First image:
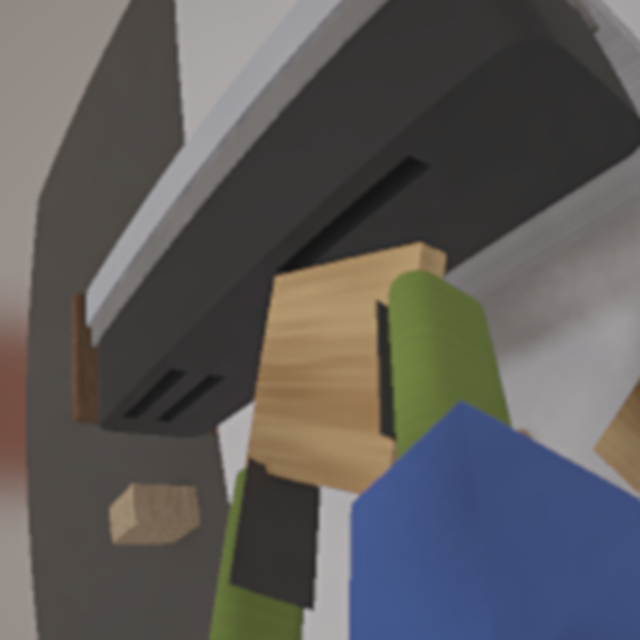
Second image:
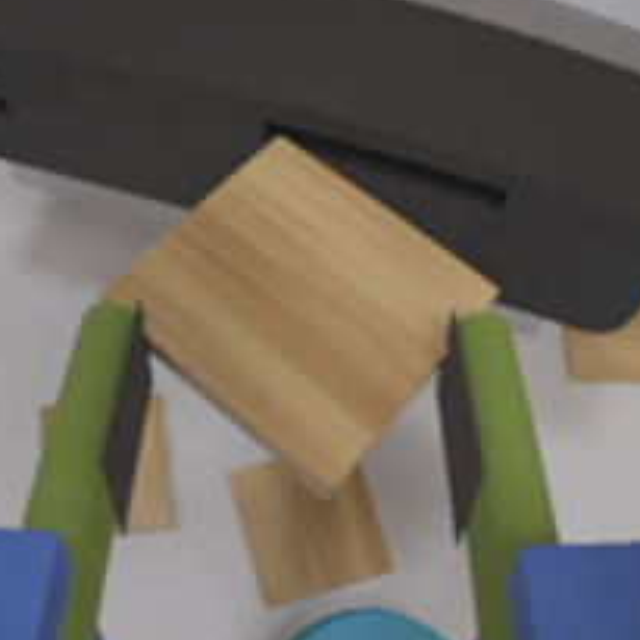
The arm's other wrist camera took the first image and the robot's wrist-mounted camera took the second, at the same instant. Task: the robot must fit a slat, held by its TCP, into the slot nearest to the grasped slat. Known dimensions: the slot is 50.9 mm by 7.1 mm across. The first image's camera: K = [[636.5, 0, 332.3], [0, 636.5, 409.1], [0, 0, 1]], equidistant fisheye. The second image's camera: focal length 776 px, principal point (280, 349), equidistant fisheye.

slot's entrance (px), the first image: (346, 221)
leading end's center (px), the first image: (350, 266)
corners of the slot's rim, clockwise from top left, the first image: (275, 270), (408, 154), (432, 166), (298, 276)
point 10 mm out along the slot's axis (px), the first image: (353, 256)
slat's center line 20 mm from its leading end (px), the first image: (336, 356)
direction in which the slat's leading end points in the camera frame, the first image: [0.15, -0.99, 0.07]
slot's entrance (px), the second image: (384, 163)
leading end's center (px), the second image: (382, 218)
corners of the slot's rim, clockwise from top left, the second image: (263, 119), (509, 191), (501, 210), (264, 140)
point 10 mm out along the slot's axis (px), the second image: (370, 202)
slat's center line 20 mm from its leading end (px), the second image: (314, 287)
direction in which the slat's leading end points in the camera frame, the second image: [0.65, -0.67, 0.35]
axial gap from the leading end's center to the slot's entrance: 15.8 mm
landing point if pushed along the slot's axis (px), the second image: (403, 154)
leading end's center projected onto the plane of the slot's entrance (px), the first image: (339, 208)
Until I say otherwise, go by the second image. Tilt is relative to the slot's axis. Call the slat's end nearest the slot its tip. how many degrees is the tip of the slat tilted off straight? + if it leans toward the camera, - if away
-3°
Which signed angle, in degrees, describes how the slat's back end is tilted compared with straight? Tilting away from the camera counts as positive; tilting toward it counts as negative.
-3°
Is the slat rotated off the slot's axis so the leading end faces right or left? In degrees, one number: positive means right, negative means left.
22
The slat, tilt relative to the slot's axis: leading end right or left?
right
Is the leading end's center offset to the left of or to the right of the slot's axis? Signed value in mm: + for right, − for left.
3.1
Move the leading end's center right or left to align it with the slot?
left
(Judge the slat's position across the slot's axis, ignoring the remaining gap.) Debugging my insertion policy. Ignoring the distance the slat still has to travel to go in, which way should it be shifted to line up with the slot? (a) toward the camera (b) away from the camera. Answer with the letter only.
b
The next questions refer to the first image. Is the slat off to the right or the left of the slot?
It's off to the left.
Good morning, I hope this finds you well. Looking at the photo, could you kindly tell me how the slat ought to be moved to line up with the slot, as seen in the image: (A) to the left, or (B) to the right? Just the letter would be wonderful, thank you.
B
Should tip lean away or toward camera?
away
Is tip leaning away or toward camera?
toward
